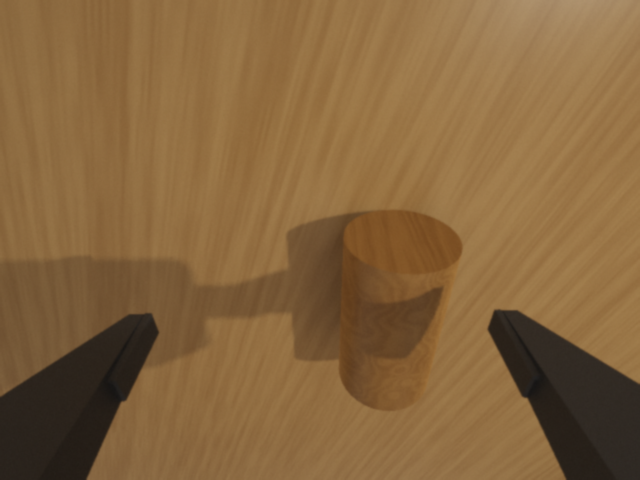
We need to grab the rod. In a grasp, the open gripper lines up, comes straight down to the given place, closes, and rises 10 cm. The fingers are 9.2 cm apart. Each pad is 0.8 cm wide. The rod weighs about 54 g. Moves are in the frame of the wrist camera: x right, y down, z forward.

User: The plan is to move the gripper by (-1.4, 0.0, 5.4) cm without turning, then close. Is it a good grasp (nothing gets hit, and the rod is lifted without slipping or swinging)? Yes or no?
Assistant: No
